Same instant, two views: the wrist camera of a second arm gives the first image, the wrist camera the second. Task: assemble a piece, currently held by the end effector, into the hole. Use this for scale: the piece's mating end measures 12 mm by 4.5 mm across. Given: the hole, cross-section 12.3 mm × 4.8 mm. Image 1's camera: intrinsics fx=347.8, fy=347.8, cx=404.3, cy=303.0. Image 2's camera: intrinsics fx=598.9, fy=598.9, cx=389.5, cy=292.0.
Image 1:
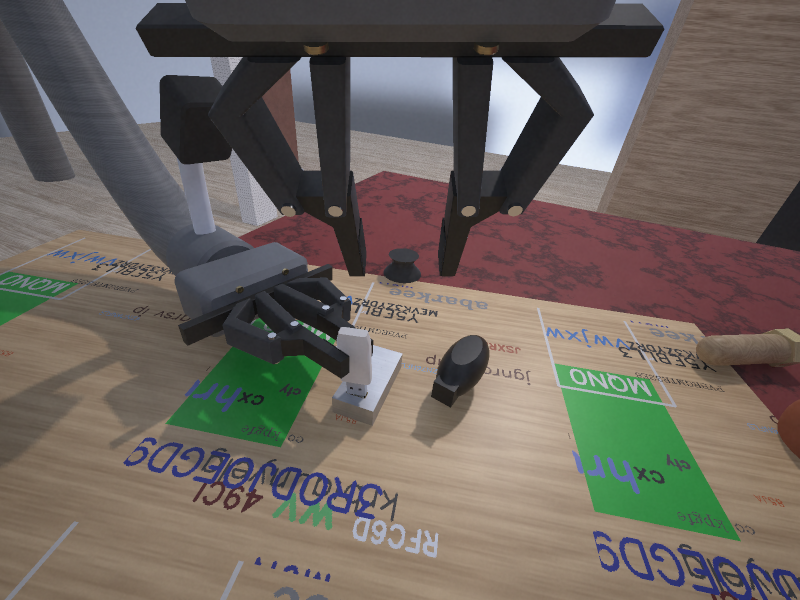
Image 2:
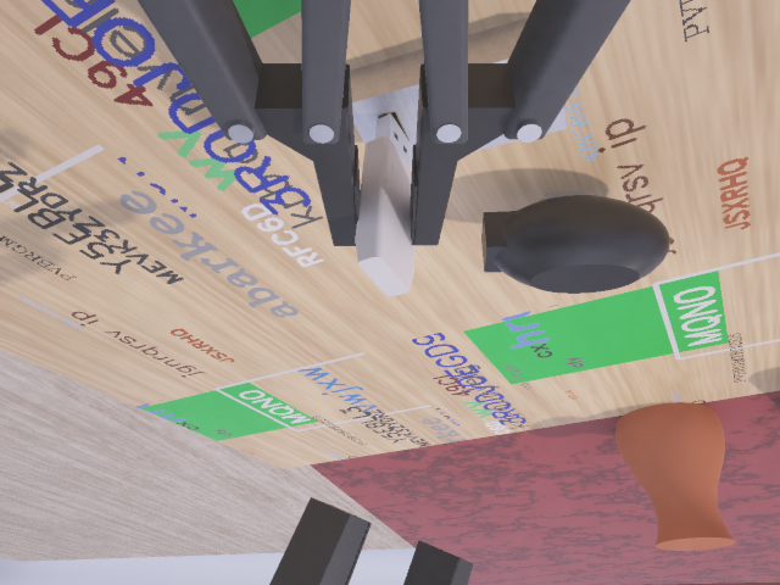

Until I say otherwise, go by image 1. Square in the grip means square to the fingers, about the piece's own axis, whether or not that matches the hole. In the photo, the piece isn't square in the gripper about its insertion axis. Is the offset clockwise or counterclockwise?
Counterclockwise

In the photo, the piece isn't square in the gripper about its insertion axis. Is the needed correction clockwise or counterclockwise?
Clockwise

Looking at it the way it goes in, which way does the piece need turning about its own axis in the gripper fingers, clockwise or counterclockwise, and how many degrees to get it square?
28.5° clockwise

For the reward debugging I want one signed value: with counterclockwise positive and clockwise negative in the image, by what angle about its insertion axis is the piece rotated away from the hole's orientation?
8.9°

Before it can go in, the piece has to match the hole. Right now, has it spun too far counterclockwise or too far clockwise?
counterclockwise

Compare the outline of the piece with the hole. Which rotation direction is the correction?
Clockwise

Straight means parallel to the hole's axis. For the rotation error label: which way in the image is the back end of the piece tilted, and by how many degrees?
Left, 2.5°

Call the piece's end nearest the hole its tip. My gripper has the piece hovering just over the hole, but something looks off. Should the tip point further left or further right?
Further left.
